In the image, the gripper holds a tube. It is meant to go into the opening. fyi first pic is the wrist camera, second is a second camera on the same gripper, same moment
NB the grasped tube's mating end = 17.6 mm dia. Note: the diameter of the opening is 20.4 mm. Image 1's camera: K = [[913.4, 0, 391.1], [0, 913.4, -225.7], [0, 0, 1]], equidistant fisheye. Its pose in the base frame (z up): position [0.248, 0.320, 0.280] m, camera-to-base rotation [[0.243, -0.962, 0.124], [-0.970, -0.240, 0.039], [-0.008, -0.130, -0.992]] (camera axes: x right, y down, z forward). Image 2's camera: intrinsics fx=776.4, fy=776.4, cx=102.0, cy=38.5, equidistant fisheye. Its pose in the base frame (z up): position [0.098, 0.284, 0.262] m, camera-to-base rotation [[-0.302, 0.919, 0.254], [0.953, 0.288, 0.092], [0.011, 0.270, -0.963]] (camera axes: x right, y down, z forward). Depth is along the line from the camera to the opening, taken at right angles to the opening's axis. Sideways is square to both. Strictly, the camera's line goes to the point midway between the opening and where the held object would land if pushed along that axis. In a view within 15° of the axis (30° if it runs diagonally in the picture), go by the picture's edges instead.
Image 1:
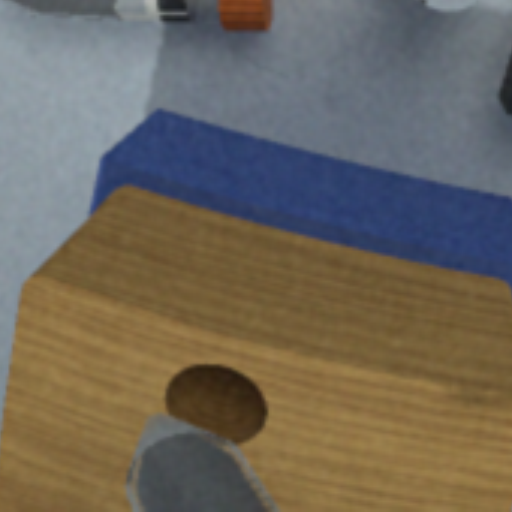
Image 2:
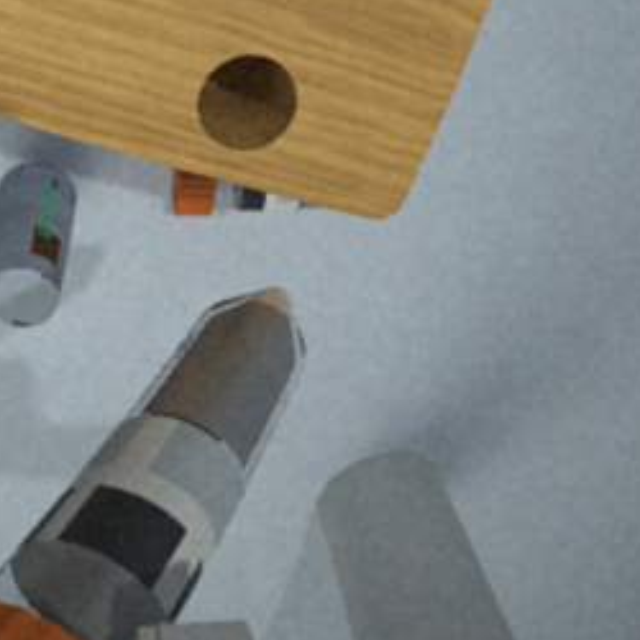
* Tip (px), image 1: [158, 424]
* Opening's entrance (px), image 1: [215, 406]
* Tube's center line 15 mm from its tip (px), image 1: [186, 478]
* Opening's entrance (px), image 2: [248, 103]
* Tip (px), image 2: [277, 297]
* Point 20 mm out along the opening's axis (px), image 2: [269, 143]
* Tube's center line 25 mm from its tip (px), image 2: [228, 383]
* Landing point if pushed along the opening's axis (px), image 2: [238, 193]
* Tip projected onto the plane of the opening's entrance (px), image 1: [206, 321]

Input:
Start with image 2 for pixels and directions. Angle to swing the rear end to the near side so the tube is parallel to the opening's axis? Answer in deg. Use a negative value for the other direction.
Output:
-15

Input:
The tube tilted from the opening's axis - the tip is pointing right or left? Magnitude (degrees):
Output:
Right, 24 degrees

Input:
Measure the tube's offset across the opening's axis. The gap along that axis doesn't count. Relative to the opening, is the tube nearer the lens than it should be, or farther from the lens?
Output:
Farther

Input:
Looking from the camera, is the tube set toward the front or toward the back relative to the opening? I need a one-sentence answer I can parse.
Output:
It is set toward the back.

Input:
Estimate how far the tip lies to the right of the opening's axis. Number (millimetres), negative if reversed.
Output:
-9

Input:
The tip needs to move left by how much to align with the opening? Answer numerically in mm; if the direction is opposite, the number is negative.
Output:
-9
